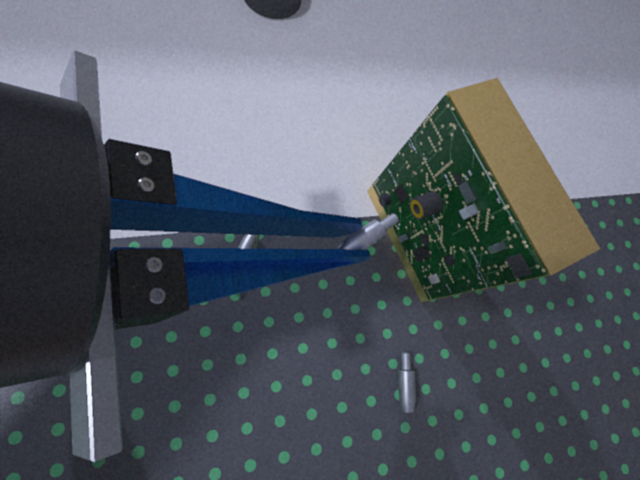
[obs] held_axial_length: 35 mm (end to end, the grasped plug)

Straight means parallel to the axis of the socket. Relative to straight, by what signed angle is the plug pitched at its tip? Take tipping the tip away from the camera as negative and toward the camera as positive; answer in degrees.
+5°
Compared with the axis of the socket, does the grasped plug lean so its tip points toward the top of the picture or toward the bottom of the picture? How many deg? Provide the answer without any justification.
11° up
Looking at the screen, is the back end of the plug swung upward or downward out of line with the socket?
downward
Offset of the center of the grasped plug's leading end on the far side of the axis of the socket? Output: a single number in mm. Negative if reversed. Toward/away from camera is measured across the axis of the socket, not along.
+1.2
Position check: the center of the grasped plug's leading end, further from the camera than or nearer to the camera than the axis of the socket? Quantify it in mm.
1.2 mm further
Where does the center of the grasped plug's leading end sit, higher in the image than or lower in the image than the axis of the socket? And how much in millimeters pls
0.2 mm lower
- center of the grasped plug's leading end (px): (396, 217)
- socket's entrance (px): (416, 208)
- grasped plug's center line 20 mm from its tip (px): (365, 237)
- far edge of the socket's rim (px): (413, 210)
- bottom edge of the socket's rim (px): (418, 214)
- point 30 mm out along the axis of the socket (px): (367, 228)
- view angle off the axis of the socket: 58°
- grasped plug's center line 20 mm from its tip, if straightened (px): (362, 230)
